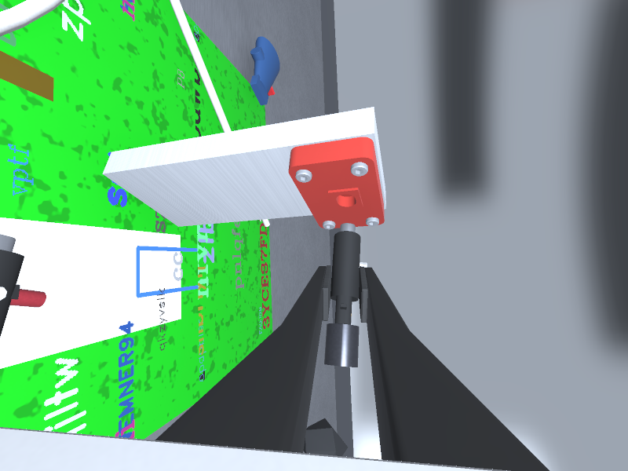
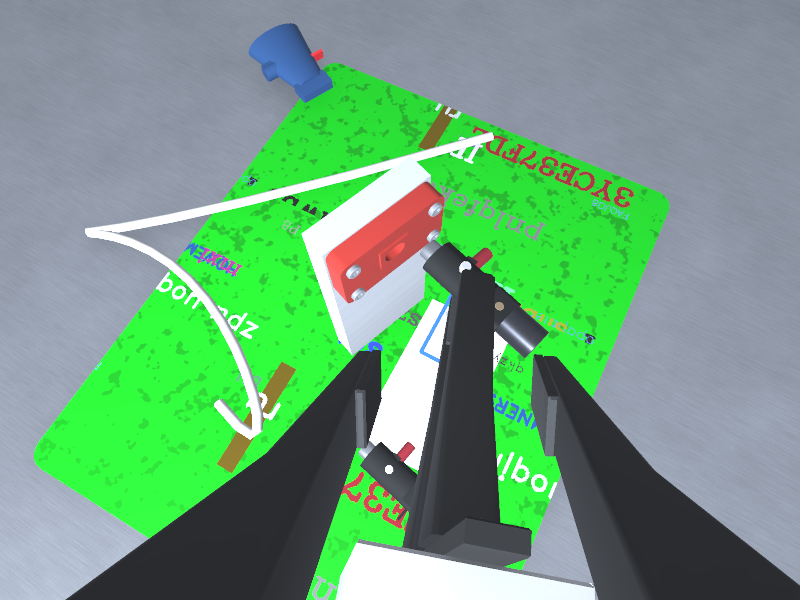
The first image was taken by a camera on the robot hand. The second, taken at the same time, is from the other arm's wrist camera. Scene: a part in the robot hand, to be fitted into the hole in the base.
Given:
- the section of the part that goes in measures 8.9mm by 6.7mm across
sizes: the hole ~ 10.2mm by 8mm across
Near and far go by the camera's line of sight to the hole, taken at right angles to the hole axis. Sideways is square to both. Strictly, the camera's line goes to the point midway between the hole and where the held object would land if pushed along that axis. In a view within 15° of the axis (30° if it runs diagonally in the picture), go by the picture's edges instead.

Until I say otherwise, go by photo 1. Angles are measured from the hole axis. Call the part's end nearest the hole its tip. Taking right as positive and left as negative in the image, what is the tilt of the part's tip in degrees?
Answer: 2°
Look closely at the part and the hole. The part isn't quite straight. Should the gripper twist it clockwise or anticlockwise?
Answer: anticlockwise
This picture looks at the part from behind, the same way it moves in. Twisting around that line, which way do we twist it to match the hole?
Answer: Counterclockwise.
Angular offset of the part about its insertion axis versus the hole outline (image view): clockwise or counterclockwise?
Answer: clockwise
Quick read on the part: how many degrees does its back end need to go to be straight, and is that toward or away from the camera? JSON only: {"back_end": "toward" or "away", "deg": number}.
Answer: {"back_end": "toward", "deg": 5}
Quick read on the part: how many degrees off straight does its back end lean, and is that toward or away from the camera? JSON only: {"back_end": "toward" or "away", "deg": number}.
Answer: {"back_end": "away", "deg": 5}
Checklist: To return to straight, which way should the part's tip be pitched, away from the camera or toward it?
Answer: The tip should be pitched 5° away from the camera.
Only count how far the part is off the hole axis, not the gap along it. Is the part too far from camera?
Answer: Yes
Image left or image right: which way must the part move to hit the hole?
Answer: Image left
